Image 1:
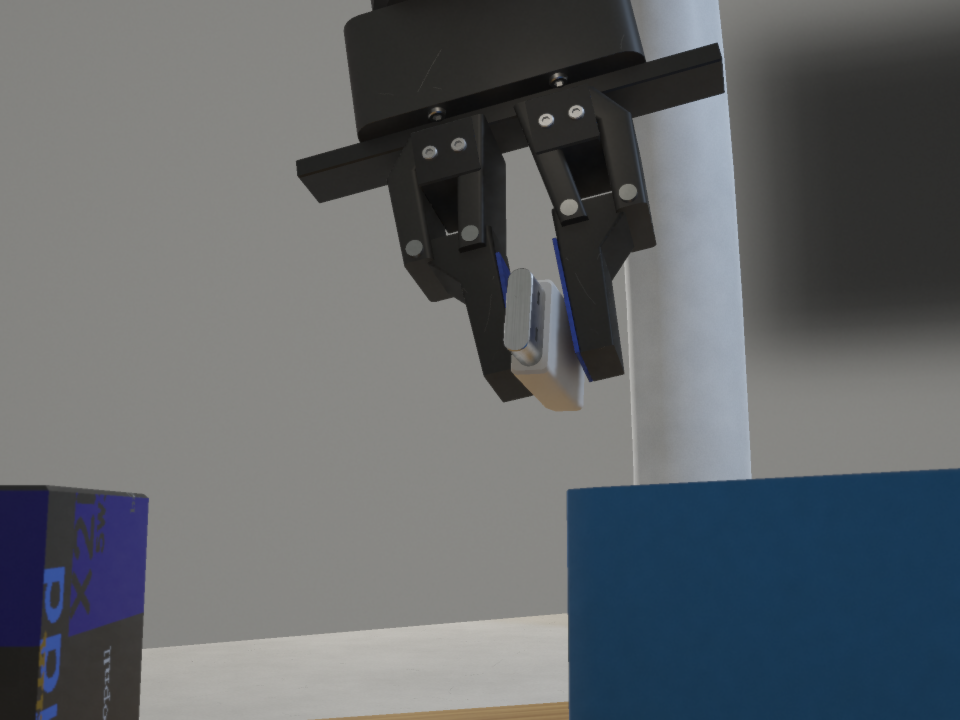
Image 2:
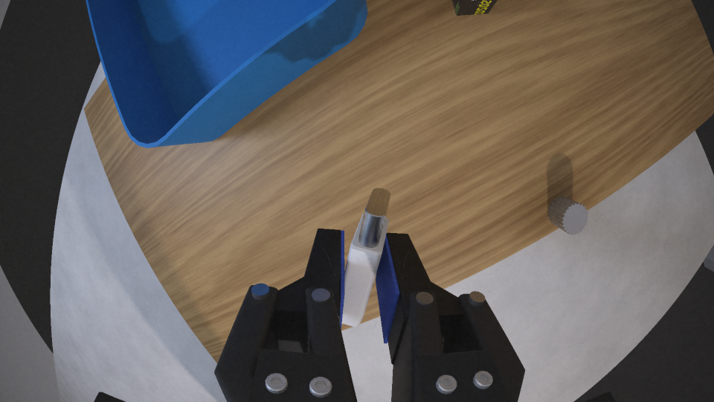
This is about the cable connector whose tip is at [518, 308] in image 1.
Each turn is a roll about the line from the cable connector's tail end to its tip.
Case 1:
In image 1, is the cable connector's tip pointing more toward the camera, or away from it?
toward

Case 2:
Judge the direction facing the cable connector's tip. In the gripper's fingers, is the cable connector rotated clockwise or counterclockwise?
clockwise

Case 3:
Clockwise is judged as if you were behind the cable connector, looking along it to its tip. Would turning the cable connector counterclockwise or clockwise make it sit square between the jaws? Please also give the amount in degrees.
13° clockwise

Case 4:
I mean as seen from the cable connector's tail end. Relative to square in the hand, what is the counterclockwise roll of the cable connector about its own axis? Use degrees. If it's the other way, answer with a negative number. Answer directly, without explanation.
13
